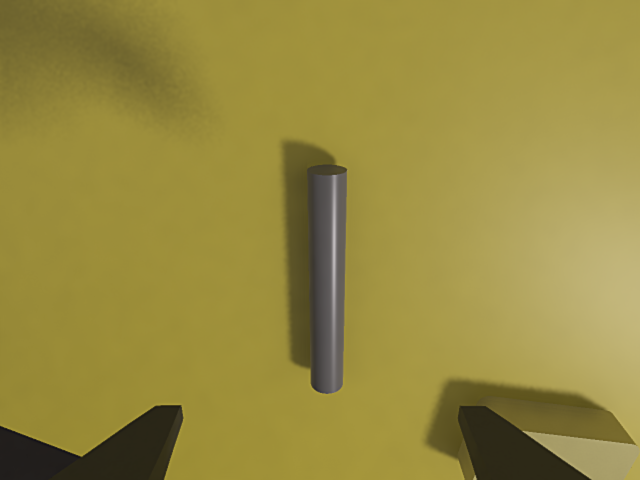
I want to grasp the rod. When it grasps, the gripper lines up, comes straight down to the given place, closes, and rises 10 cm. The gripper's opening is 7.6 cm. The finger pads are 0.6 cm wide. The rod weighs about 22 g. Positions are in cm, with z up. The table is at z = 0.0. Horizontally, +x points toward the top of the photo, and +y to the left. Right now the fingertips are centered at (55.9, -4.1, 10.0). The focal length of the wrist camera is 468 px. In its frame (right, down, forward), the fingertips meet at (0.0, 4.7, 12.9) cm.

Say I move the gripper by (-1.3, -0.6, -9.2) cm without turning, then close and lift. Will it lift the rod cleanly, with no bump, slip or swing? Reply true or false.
true
